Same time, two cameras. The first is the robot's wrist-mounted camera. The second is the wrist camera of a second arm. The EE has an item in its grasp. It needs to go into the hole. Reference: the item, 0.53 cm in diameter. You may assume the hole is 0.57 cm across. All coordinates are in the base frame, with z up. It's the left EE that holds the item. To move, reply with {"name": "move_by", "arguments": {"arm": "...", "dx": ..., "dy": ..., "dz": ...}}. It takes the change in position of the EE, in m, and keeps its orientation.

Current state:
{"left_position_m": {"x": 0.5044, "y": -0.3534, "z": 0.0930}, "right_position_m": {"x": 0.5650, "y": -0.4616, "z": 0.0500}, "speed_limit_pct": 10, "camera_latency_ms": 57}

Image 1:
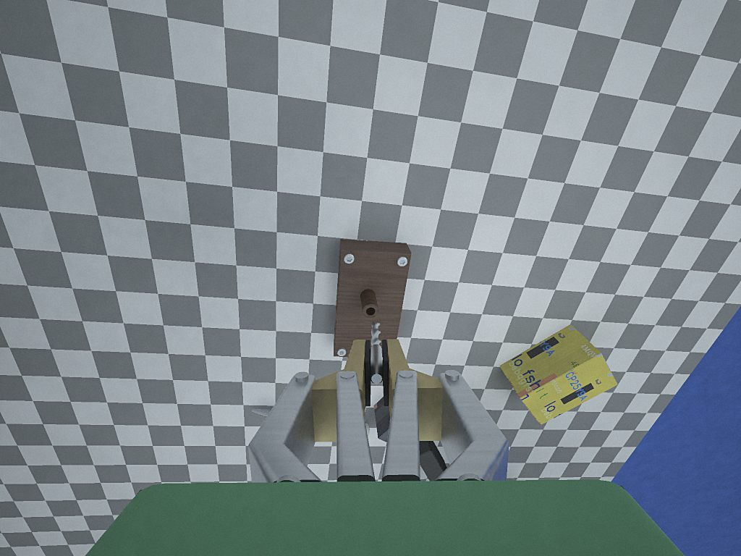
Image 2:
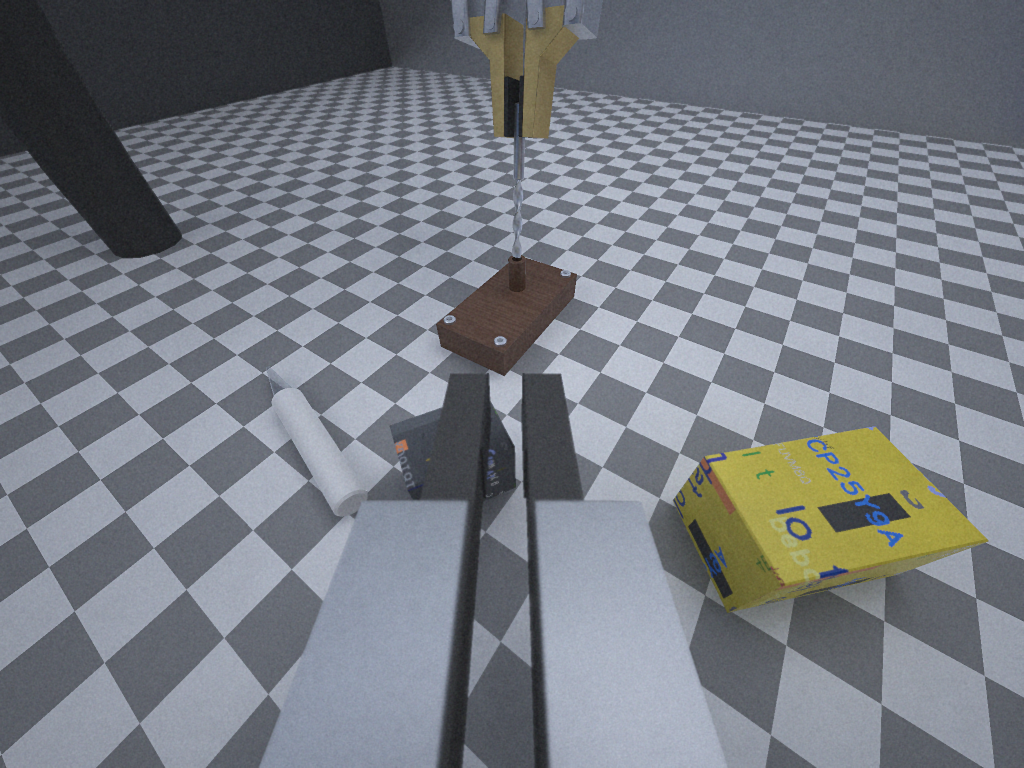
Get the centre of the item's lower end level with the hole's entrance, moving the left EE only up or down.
{"name": "move_by", "arguments": {"arm": "left", "dx": 0.0000, "dy": 0.0000, "dz": -0.0049}}
